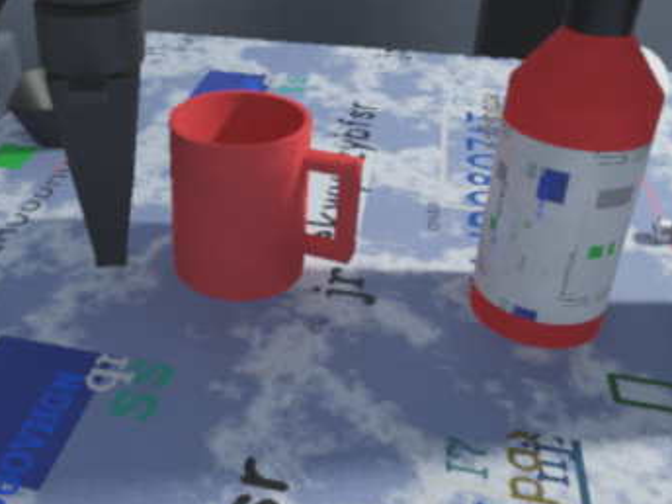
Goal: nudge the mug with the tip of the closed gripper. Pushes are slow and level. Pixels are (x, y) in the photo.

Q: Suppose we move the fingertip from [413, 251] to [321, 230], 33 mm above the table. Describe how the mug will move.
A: It slides along with almost no turn.
